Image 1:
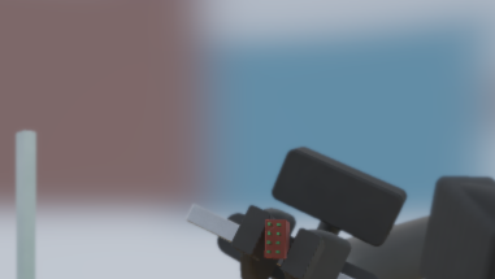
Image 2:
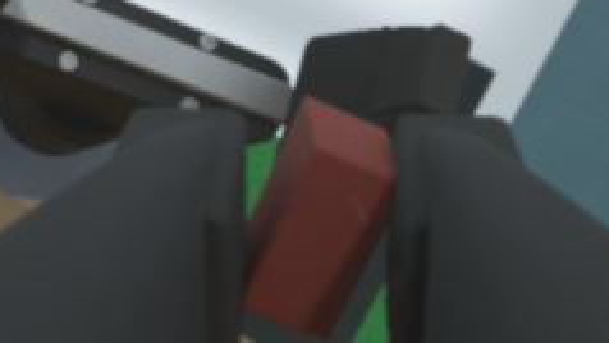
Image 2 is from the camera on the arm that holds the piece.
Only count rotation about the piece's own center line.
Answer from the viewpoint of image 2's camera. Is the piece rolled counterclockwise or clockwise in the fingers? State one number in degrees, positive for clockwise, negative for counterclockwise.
23
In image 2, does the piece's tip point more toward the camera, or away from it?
Away
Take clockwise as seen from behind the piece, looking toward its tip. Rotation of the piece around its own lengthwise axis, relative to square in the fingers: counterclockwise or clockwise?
Clockwise
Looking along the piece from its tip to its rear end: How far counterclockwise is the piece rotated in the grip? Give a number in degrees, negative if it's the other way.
23
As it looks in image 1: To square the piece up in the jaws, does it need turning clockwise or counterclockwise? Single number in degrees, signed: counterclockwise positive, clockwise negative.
-23
